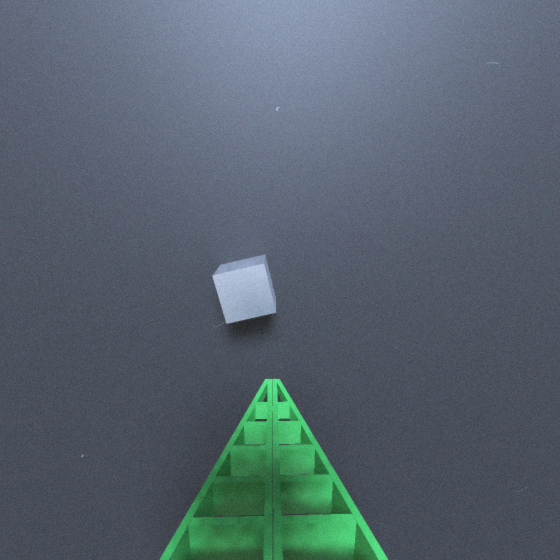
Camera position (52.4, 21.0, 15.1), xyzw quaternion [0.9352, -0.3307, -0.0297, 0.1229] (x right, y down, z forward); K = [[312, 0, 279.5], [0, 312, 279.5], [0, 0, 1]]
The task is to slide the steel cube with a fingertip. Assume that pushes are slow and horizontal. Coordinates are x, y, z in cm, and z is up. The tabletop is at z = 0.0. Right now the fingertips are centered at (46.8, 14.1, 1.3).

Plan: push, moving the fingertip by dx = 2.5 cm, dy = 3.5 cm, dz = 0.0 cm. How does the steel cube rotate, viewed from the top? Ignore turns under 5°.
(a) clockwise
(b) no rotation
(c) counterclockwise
c

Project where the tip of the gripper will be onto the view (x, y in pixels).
(267, 300)

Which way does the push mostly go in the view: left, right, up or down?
up
